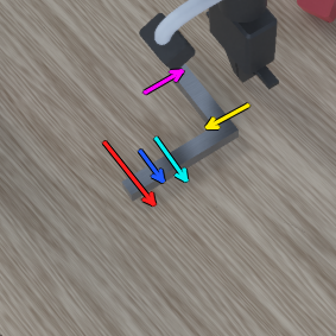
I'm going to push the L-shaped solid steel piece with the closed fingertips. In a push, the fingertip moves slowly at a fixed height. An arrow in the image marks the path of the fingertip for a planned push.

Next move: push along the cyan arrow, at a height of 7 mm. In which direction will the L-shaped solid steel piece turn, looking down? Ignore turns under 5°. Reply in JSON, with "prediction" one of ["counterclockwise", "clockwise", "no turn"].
{"prediction": "counterclockwise"}

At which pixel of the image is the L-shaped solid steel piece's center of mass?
(188, 135)
